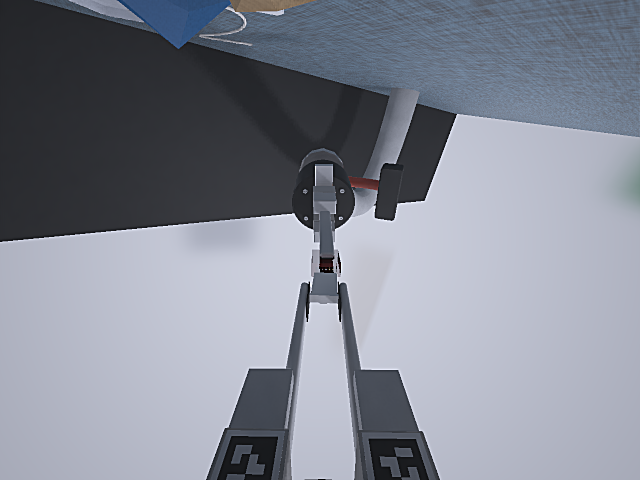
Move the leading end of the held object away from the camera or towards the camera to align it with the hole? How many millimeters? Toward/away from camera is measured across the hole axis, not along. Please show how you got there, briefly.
Tip at (325, 275), hole at (326, 270)
Gap along the axis ≈ 14.3 mm
Pushed straight in, it lands at (324, 266)
Its miss has a component of 3.8 px towards the camera
Scale that way ≈ 1.24 px/mm
Offset = 3.8 / 1.24 = 3.1 mm
Final answer: 3.1 mm away
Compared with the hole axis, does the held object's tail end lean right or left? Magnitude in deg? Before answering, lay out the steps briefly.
Tip at (325, 275)
20 mm back along its center line: (324, 294)
If it were straight, that would be at (326, 291)
The difference has a component of 2.9 px left
At about 1.67 px/mm, that's 2.9 / 1.67 = 1.7 mm
Its tail end leans asin(1.7 / 20) = 5° that way, so its tip points right
Final answer: 5° left
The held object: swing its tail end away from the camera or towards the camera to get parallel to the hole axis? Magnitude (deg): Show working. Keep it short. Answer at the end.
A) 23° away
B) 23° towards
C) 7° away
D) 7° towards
If it were straight, the held object would be seen about 27° from end-on
It's seen about 34° from end-on
Its tail end leans 34 - 27 = 7° away from the camera, so its tip points towards the camera
Final answer: D
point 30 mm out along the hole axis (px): (327, 291)
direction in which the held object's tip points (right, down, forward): [0.07, -0.43, 0.90]
